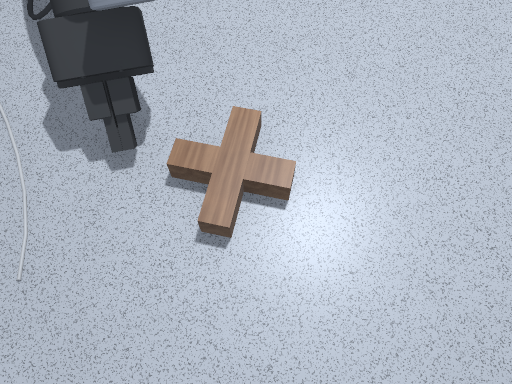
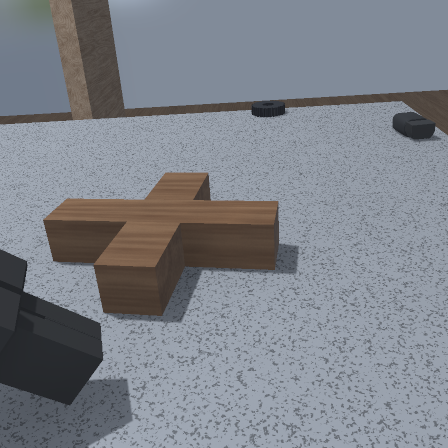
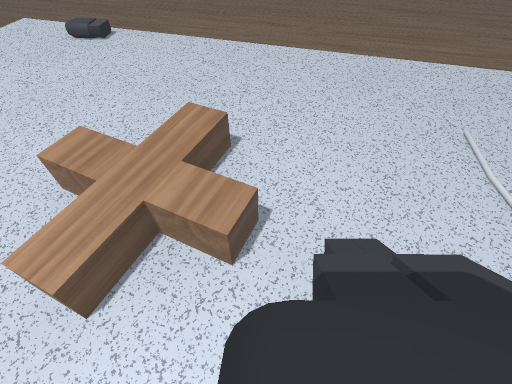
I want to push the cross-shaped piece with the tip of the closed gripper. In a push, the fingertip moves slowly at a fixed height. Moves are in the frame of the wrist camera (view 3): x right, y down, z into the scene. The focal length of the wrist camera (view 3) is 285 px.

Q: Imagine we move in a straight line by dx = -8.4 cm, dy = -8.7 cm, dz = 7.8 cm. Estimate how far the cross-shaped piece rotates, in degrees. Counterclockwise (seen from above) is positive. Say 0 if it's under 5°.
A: 47
